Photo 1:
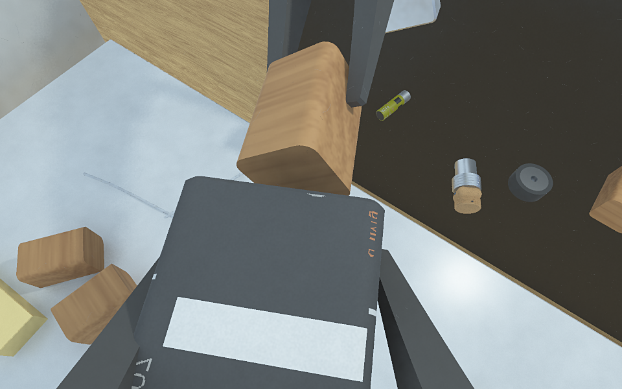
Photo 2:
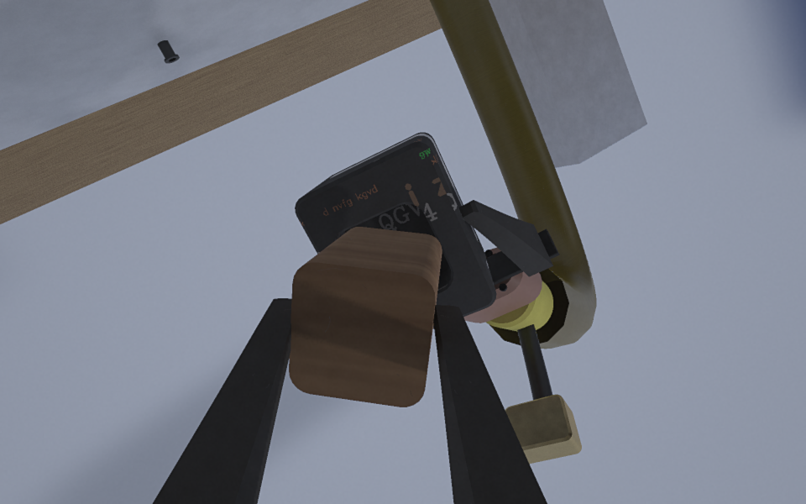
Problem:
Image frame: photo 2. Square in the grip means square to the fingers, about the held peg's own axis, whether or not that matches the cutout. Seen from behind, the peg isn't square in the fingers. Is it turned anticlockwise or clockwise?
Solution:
clockwise
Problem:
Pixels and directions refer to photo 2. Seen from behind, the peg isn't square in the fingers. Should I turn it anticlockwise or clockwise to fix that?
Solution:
anticlockwise
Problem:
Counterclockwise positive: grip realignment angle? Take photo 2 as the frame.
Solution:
+1.6°
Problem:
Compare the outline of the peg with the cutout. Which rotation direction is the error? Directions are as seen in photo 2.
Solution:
Clockwise
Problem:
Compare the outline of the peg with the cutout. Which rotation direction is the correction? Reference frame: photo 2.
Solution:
Counterclockwise
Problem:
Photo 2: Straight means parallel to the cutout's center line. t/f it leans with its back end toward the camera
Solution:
true
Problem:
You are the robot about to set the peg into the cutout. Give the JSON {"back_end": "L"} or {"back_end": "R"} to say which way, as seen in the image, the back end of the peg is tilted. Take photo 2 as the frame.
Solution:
{"back_end": "L"}
